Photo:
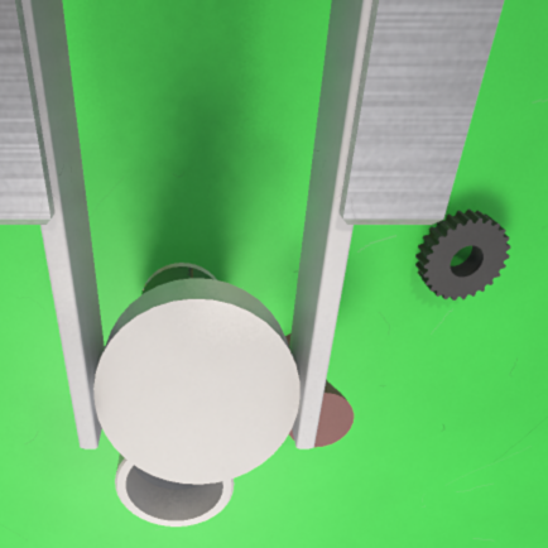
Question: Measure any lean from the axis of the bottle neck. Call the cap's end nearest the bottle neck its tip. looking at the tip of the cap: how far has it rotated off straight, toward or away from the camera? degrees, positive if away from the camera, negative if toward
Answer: +7°

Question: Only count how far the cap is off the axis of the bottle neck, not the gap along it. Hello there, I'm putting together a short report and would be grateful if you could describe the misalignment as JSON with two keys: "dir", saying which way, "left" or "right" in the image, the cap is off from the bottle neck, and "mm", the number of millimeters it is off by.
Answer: {"dir": "right", "mm": 4}

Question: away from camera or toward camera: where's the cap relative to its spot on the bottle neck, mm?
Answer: toward camera, 42 mm
